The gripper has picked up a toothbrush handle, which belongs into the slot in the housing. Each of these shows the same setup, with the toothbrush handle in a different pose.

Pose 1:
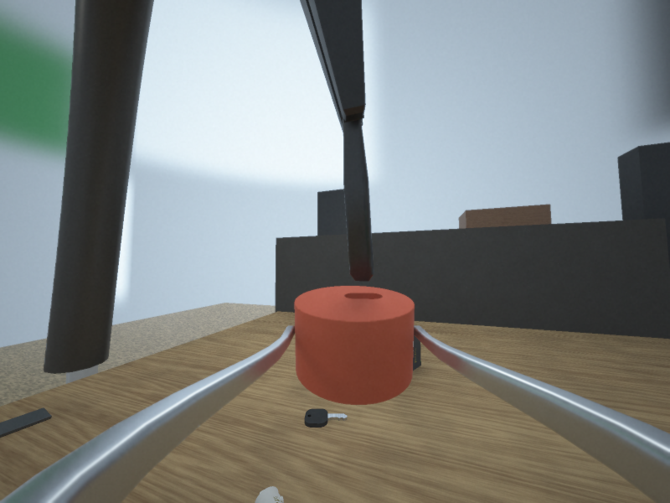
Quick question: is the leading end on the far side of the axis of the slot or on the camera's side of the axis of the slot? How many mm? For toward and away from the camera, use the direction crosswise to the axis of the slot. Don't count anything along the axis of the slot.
Far side, 3.3 mm
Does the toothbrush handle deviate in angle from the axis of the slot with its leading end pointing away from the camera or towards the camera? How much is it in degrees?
Away, 2.8°

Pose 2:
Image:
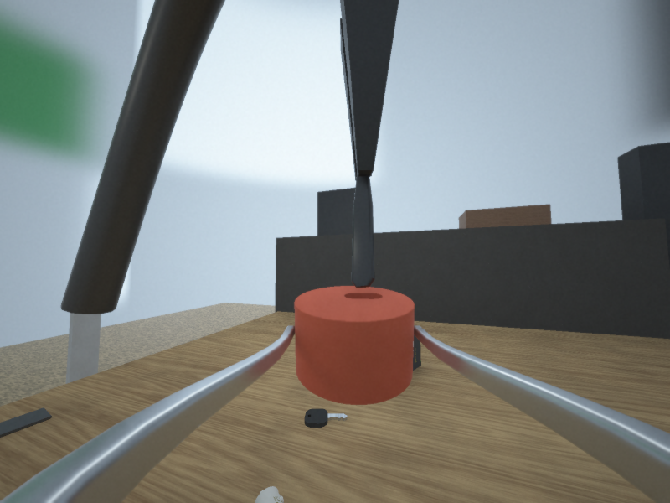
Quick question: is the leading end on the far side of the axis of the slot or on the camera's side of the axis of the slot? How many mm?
Far side, 5.6 mm
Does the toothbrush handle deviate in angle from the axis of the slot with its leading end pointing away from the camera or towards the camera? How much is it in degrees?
Towards, 30.8°

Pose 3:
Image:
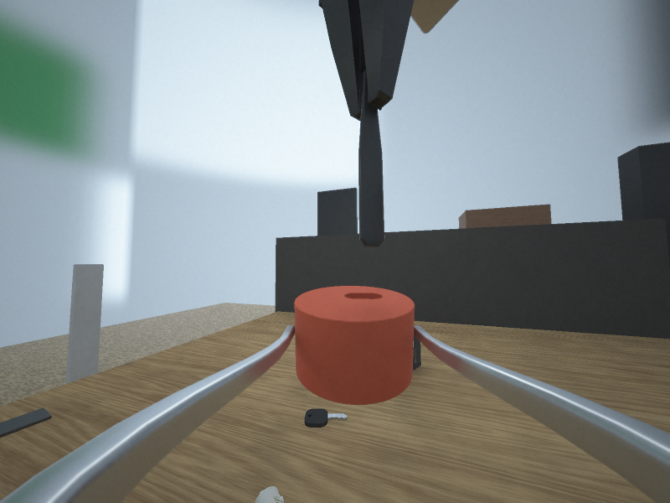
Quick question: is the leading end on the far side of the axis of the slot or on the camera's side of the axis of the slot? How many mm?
Far side, 2.8 mm
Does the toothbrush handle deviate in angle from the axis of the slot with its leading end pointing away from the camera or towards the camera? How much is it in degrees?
Towards, 12.6°

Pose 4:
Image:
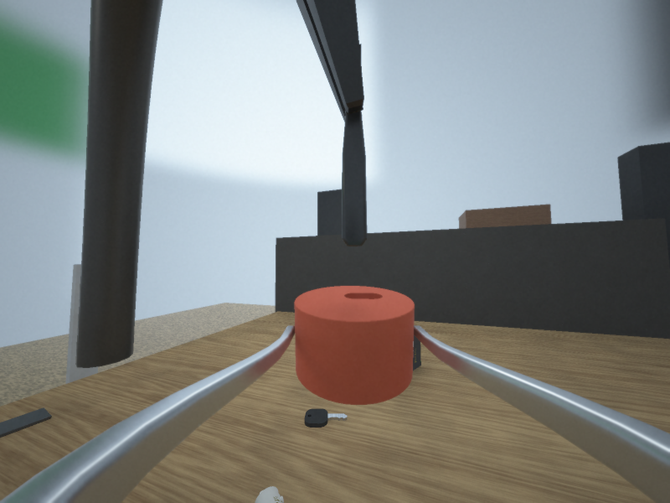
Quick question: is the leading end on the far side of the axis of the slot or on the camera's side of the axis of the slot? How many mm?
Far side, 2.8 mm
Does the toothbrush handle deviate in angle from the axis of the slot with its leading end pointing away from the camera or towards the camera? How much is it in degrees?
Towards, 14.9°

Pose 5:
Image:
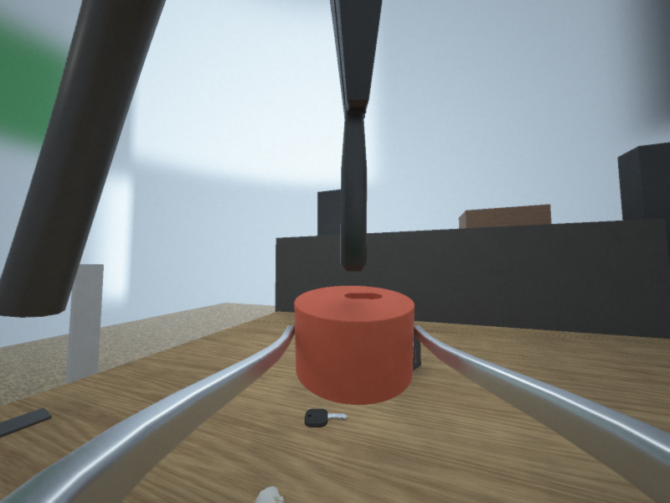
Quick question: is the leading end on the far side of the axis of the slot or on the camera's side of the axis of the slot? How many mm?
Camera's side, 0.7 mm
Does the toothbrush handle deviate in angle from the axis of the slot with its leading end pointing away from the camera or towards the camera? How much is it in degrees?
Towards, 2.7°

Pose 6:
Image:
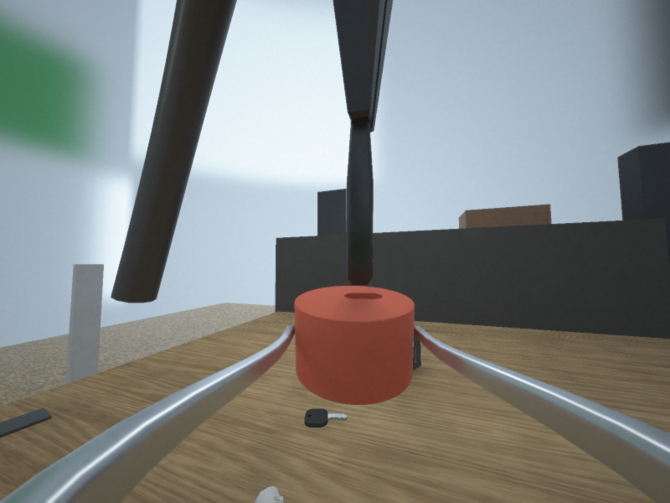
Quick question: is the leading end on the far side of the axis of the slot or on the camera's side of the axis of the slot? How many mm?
Camera's side, 0.9 mm
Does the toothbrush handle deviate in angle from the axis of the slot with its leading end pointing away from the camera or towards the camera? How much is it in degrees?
Away, 0.1°

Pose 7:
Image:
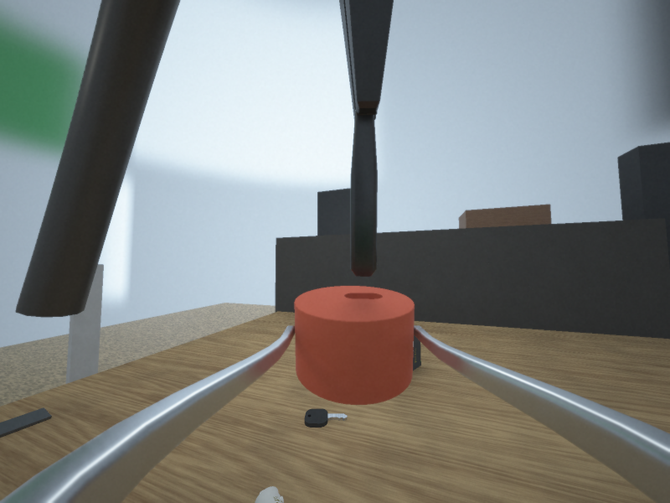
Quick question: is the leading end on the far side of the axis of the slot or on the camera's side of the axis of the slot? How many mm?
0.0 mm
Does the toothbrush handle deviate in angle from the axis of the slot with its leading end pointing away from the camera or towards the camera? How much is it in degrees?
0.0°

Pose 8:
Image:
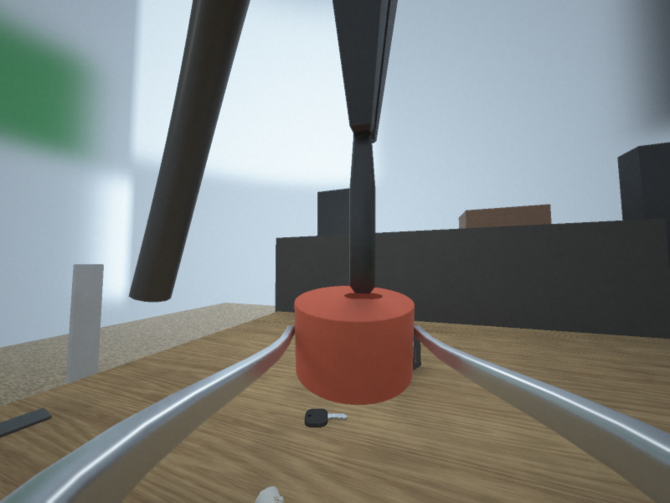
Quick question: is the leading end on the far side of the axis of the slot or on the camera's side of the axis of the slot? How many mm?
Camera's side, 2.5 mm
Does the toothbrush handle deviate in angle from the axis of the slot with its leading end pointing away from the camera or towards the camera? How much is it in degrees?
Towards, 3.7°
